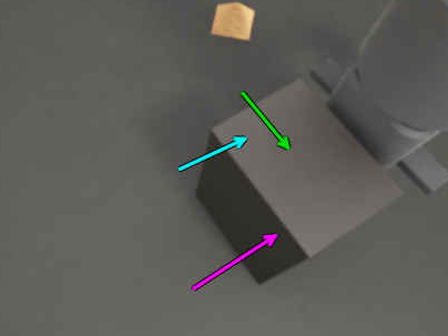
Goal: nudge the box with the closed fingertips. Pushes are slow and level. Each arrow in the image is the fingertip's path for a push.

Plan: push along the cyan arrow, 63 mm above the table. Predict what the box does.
It slides, and turns clockwise by about 30° (seen from above).
